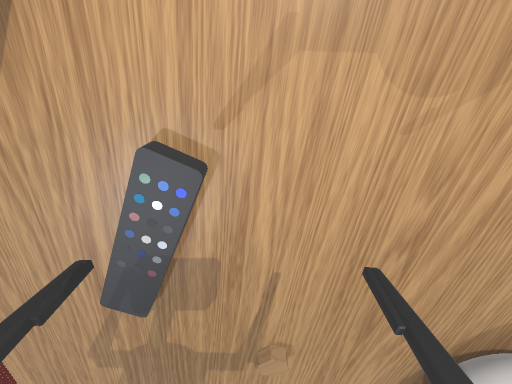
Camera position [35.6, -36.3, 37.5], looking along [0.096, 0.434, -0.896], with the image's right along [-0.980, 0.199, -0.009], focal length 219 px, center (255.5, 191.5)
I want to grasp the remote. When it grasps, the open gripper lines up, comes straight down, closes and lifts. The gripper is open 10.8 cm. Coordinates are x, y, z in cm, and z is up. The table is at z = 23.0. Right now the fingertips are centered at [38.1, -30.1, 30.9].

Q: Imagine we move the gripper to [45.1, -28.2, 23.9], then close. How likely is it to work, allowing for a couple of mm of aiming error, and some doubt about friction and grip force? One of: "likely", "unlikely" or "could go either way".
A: likely
